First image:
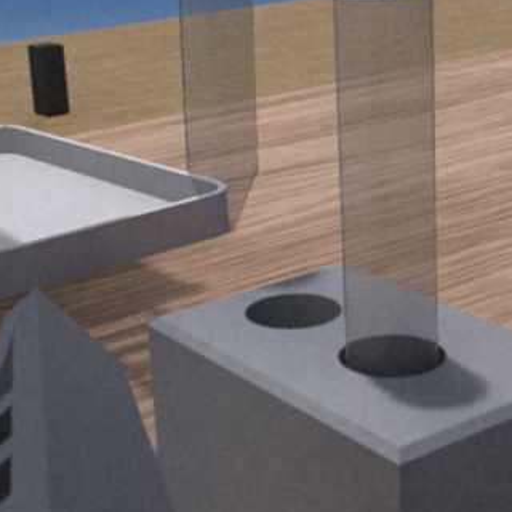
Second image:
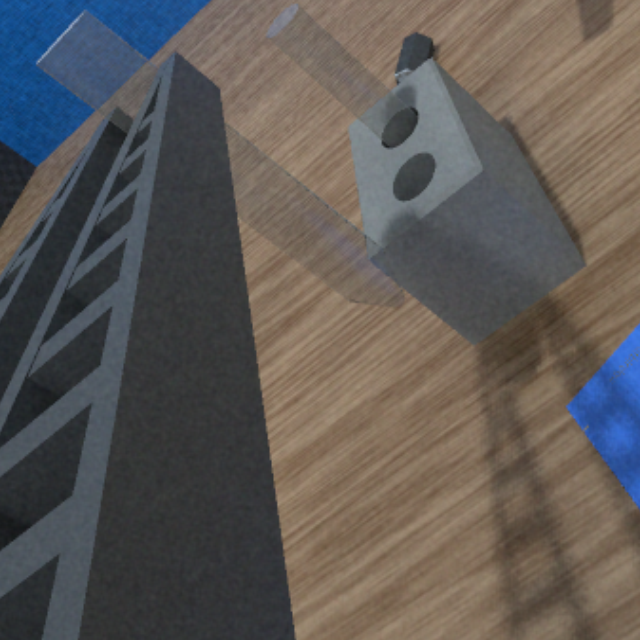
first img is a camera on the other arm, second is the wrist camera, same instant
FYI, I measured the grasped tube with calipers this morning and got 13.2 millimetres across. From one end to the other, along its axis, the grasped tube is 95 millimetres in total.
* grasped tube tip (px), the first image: (225, 231)
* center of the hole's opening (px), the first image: (293, 310)
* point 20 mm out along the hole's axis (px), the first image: (287, 189)
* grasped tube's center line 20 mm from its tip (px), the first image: (220, 126)
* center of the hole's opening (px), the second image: (413, 176)
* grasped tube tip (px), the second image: (399, 300)
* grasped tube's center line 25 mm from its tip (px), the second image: (321, 239)
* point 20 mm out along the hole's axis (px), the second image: (365, 133)
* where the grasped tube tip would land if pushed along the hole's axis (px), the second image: (407, 306)
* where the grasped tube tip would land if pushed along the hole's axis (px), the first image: (225, 244)
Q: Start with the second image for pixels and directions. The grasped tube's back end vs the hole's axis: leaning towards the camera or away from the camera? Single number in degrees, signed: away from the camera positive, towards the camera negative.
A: 1
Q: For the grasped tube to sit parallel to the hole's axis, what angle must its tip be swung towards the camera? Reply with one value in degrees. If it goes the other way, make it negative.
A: -1
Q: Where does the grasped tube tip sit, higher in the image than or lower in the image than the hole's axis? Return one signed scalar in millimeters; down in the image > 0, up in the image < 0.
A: 25.3
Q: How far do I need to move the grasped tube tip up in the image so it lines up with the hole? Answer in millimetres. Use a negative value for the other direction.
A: 25.3
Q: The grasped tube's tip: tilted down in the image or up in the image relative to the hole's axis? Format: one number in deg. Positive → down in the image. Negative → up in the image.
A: -1
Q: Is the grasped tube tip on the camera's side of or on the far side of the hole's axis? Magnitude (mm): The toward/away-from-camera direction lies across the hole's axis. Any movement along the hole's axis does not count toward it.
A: 27.7 mm to the camera's side
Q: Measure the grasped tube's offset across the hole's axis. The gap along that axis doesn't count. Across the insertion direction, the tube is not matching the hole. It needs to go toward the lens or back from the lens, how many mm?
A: Back from the lens, 27.7 mm.
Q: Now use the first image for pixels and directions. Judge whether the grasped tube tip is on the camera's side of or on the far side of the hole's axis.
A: far side
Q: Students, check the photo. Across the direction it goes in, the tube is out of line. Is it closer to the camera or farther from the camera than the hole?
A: Farther
